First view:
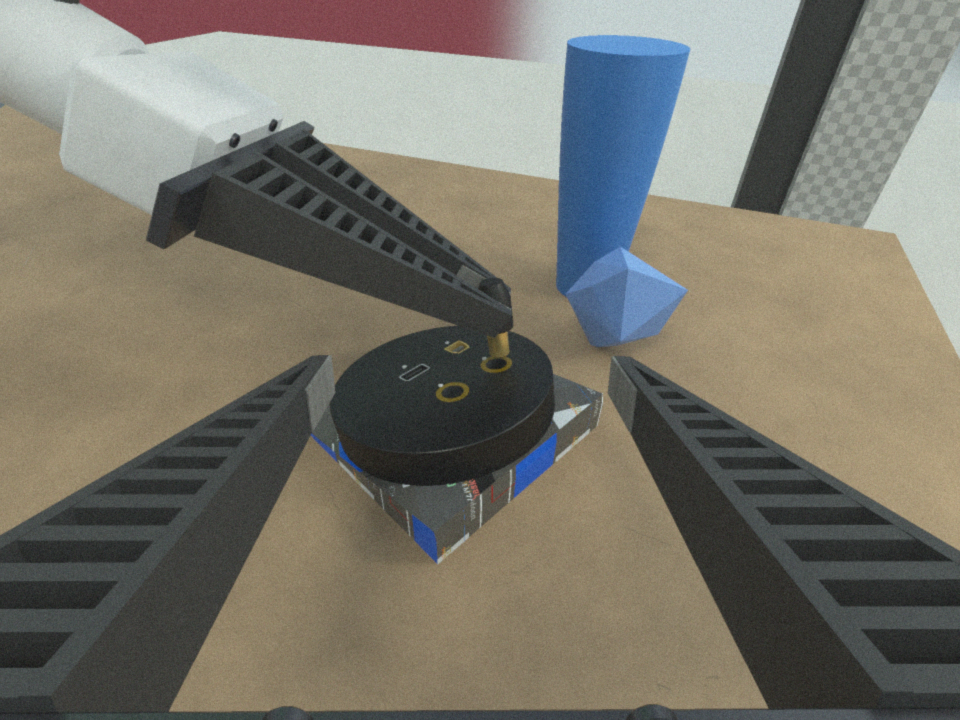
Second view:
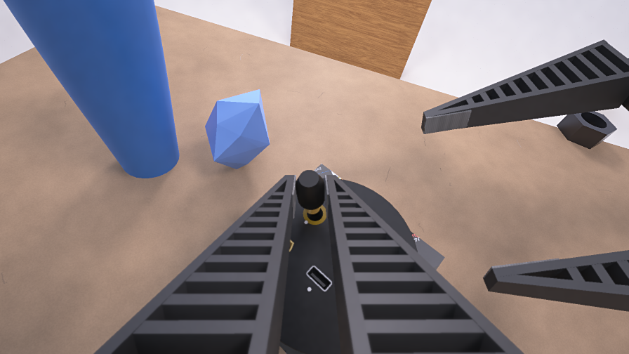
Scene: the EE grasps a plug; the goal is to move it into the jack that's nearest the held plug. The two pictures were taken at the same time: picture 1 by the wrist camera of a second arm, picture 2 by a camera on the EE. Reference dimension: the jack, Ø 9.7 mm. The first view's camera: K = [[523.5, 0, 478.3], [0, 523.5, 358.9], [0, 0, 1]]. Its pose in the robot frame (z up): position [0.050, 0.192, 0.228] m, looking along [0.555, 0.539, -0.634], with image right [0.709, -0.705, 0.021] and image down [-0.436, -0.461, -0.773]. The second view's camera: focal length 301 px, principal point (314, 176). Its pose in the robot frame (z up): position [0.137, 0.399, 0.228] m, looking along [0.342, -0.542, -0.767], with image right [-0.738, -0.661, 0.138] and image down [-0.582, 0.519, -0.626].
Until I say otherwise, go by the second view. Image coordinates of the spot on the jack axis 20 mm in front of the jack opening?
(315, 198)
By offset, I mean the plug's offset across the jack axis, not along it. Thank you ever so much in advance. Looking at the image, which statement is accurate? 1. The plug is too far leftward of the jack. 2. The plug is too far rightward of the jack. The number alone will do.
1
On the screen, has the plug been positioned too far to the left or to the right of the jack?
It has been positioned too far to the left.
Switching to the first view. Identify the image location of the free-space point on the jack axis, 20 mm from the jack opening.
(491, 324)
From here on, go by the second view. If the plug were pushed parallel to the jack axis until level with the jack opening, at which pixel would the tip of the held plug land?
(312, 210)
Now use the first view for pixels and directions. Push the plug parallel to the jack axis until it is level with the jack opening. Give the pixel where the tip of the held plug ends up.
(500, 362)
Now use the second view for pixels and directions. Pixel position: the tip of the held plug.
(312, 208)
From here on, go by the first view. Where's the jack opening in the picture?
(496, 363)
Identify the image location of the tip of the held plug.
(499, 355)
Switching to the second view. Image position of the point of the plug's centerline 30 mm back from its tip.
(309, 183)
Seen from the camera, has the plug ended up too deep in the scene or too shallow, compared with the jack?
Too deep
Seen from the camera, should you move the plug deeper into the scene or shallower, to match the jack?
Shallower
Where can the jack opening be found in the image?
(314, 213)
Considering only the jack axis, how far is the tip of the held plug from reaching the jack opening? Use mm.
3.7 mm
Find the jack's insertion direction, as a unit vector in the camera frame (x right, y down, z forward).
[0.00, 0.51, 0.86]
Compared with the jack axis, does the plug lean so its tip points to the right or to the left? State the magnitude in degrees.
right, 3 degrees
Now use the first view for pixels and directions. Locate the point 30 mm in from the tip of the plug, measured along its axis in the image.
(492, 292)
